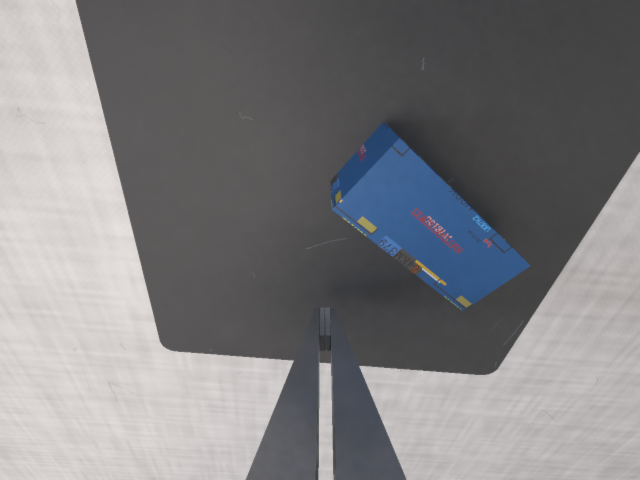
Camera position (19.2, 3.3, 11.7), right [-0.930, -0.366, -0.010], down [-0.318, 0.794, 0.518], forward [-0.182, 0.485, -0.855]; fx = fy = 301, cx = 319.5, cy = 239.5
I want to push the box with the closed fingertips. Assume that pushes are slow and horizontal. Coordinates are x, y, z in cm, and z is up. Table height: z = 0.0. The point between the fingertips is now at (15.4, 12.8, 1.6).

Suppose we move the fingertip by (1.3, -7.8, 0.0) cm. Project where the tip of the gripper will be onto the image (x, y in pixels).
(376, 145)

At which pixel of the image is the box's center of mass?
(425, 221)

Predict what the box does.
It slides, and turns clockwise by about 35° (seen from above).
